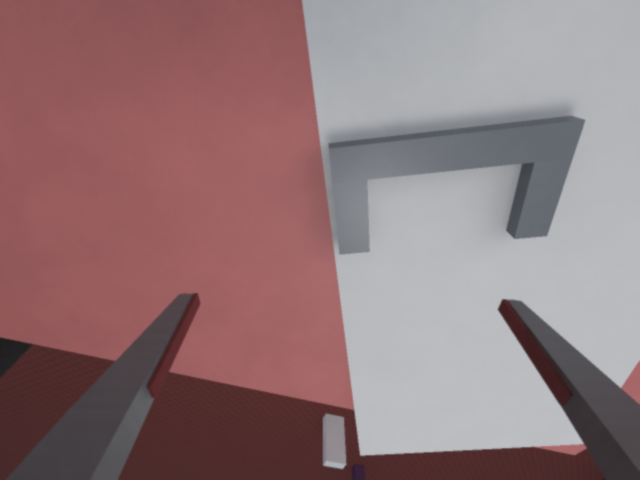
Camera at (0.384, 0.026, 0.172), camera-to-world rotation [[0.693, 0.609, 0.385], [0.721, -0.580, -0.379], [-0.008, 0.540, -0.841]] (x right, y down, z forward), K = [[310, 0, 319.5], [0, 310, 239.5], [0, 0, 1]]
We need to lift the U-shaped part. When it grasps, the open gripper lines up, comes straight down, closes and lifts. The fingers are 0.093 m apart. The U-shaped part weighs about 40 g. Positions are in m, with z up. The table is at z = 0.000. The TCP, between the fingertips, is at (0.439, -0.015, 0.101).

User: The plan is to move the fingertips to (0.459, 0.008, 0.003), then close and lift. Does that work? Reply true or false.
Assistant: true

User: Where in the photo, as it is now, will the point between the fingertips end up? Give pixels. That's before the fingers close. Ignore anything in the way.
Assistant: (390, 178)
